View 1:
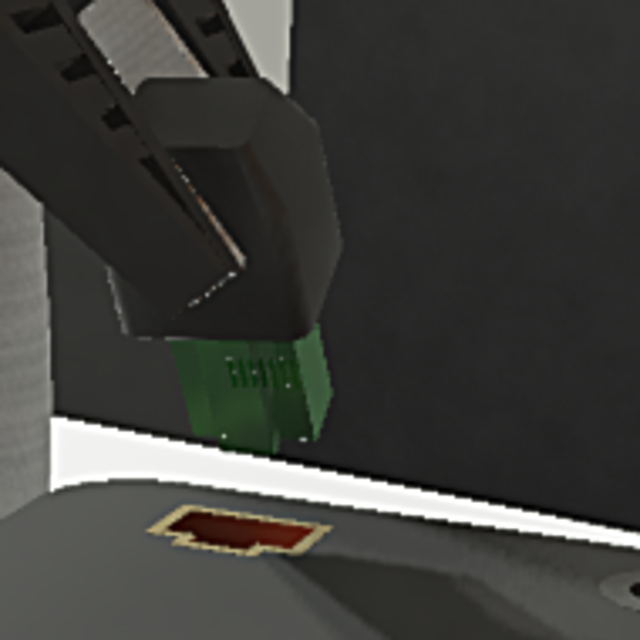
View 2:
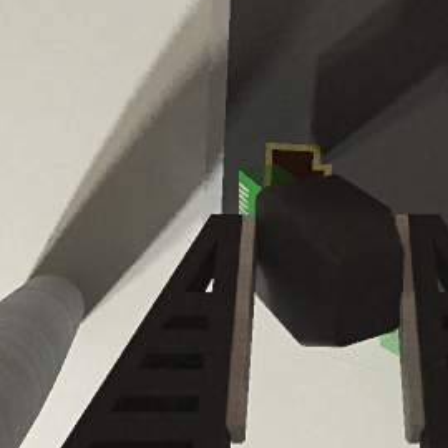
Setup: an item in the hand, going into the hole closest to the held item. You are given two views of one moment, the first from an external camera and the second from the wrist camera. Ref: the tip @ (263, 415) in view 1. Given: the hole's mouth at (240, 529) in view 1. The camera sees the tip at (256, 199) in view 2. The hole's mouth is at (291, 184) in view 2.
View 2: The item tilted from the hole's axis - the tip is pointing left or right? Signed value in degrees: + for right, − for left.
-30
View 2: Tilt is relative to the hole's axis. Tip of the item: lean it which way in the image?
Right
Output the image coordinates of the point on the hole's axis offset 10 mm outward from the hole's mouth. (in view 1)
(245, 422)
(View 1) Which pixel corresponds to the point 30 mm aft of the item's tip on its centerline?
(203, 156)
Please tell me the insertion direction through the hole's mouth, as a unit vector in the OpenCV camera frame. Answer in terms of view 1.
[-0.05, 0.99, 0.15]
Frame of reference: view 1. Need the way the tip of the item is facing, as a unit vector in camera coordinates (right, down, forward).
[0.17, 0.80, 0.58]
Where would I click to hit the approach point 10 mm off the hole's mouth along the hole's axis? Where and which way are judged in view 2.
(288, 201)
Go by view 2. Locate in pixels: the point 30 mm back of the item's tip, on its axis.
(350, 279)
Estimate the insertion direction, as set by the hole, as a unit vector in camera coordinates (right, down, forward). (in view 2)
[0.00, -0.12, 0.99]
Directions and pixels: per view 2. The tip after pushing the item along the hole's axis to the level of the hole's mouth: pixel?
(261, 182)
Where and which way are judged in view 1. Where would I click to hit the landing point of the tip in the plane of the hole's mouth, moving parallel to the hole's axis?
(258, 514)
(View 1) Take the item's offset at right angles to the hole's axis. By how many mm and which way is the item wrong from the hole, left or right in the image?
1.6 mm right
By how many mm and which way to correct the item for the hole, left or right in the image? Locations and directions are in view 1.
1.6 mm left
